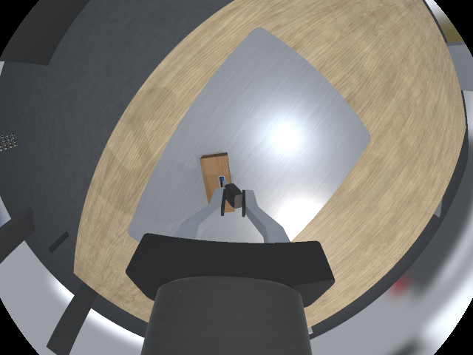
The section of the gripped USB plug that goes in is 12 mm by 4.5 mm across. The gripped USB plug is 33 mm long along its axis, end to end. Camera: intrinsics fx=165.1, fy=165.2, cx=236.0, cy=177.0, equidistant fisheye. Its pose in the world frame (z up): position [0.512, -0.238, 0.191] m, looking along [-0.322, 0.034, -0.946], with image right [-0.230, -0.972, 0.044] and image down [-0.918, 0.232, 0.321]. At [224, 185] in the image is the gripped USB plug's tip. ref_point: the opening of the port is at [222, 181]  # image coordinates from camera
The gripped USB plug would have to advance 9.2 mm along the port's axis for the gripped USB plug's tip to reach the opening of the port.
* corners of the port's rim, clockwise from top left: [219, 176], [223, 176], [225, 186], [220, 187]
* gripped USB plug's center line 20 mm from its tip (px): [232, 194]
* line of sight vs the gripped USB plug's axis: 36 degrees
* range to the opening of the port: 18.3 cm
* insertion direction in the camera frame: [-0.04, -0.32, 0.95]
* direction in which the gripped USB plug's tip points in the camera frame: [-0.45, -0.40, 0.80]
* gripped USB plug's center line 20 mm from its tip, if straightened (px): [224, 193]
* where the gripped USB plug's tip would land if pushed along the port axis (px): [224, 182]
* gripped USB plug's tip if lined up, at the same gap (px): [221, 184]
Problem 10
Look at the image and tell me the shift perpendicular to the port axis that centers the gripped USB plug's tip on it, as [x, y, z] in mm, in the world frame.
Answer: [1.5, 2.6, 0.0]
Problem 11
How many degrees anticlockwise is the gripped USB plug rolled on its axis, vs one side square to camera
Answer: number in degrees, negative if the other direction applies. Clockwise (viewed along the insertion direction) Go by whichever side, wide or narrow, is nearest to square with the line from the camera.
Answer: -36
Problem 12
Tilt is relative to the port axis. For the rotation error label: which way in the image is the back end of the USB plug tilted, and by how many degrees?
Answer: Right, 25°
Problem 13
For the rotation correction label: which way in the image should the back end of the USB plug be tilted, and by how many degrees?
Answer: Left, 25°
